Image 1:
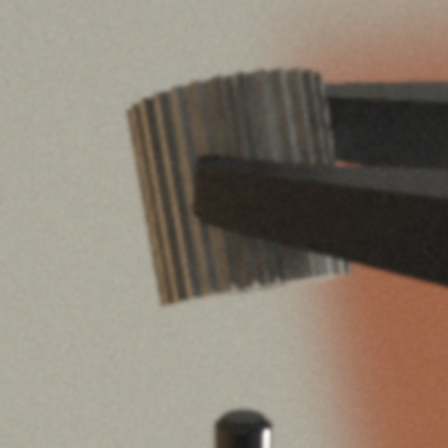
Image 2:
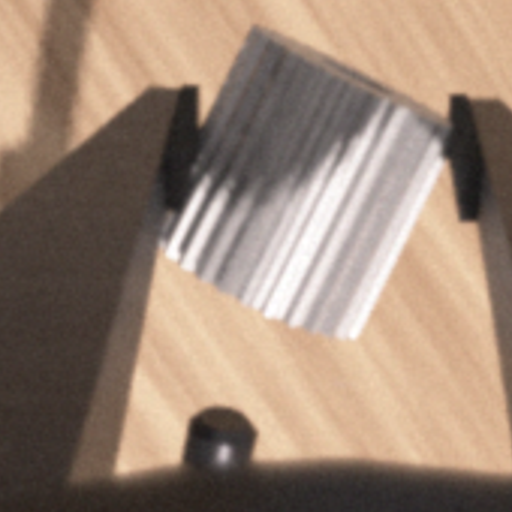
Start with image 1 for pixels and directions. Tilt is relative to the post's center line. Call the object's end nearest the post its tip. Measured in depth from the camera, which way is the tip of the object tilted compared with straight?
Toward the camera

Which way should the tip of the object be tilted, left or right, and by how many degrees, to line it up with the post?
Left, 10 degrees

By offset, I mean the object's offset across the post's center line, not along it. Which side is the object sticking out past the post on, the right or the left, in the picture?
right

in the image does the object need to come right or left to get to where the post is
left

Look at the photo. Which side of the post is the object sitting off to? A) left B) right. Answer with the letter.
B
